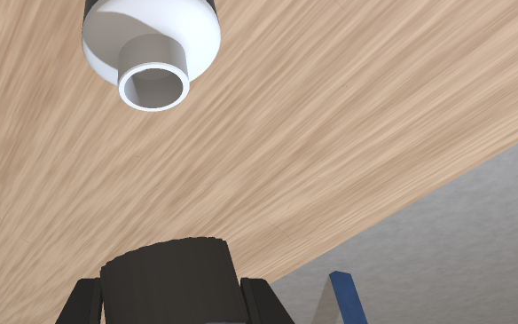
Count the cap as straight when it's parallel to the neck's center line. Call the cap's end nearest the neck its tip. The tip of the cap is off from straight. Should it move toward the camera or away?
away
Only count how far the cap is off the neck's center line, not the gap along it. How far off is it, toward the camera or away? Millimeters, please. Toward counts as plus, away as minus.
+9.2 mm
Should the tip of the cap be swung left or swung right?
It should be swung right.
